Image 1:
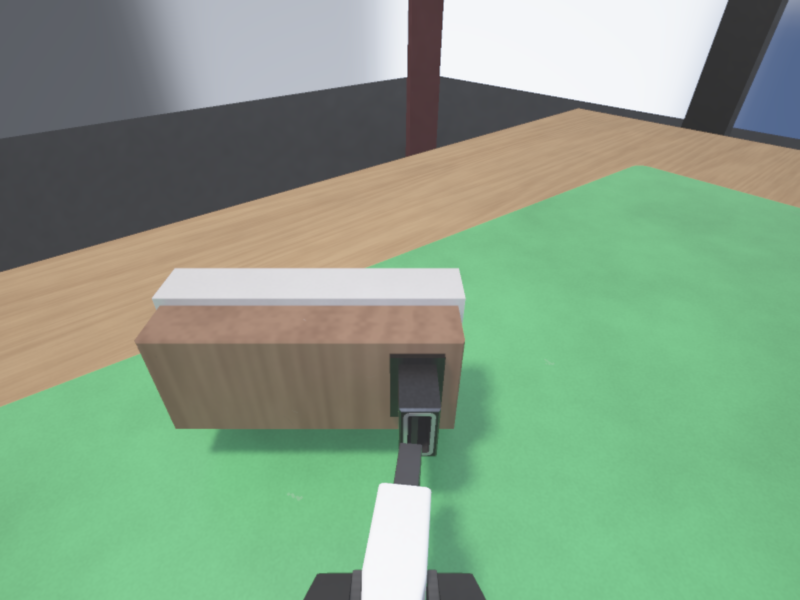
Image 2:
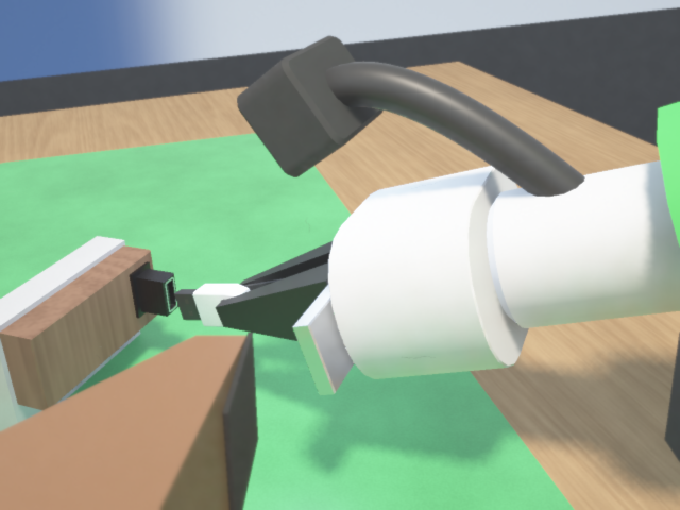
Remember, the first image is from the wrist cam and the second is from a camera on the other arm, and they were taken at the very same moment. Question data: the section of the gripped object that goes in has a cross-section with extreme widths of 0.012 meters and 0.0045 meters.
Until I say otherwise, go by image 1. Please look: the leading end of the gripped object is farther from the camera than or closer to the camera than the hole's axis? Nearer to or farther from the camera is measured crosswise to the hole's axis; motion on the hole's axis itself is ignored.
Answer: farther
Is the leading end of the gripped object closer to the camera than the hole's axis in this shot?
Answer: no
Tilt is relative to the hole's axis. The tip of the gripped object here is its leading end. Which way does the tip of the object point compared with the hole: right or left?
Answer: Right
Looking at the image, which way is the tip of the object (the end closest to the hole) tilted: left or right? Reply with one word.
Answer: right
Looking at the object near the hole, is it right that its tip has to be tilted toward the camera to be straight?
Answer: Yes
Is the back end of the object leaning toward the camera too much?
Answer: Yes
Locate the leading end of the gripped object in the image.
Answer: (410, 466)
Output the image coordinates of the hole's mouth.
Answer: (418, 435)
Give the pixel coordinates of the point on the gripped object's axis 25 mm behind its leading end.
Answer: (395, 585)
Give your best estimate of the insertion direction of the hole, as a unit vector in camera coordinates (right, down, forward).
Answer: [0.00, -0.60, 0.80]
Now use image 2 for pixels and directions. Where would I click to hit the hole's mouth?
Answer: (171, 294)
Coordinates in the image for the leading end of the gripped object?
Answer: (181, 304)
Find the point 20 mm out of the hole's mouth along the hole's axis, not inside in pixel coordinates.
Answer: (214, 302)
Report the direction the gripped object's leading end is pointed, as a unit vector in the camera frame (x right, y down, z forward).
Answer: [-0.85, 0.02, 0.53]
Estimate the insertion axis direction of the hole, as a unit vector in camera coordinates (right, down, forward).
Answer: [-0.93, -0.13, 0.34]
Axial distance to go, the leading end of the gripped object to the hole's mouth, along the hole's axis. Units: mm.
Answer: 5.8 mm
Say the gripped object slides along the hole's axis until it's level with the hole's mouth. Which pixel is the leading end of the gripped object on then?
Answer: (169, 302)
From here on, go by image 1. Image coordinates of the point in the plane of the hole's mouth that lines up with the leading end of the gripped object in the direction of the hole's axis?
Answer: (409, 442)
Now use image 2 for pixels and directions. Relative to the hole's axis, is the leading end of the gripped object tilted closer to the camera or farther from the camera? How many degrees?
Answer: farther, 13°
